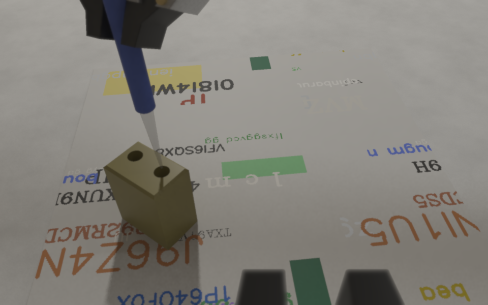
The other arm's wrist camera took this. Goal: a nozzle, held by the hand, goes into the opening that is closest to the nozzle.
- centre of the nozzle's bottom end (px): (161, 167)
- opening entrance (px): (161, 171)
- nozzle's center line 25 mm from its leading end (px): (154, 139)
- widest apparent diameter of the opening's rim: 17 px
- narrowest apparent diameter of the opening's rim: 12 px
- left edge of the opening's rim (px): (153, 173)
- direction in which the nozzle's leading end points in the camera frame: [0.03, 0.68, 0.73]
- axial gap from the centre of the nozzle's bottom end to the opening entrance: 3.1 mm
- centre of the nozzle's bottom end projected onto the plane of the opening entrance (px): (162, 170)
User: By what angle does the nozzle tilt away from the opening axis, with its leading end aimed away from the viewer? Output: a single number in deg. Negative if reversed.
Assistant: +3
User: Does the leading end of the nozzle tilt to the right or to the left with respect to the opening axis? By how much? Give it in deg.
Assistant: right, 1°
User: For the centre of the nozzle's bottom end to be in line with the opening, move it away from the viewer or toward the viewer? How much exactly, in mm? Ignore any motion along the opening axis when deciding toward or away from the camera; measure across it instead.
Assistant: toward, 0.5 mm
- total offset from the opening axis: 0.7 mm
